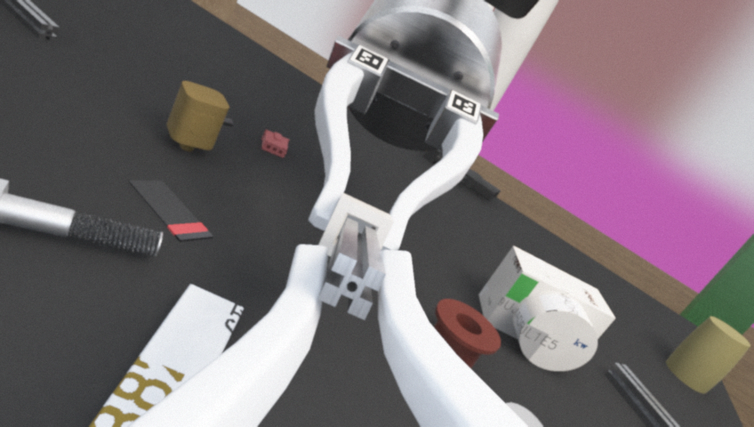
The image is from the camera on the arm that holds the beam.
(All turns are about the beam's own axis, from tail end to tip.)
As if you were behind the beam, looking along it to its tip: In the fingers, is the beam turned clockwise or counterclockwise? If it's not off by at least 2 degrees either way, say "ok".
clockwise
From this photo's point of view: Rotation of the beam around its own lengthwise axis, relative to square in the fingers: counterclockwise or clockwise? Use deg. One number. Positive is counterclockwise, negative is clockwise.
-21
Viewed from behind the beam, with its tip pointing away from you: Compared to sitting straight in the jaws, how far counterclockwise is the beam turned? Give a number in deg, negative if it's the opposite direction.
-21
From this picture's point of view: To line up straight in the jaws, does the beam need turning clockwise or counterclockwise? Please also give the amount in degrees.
21 degrees counterclockwise
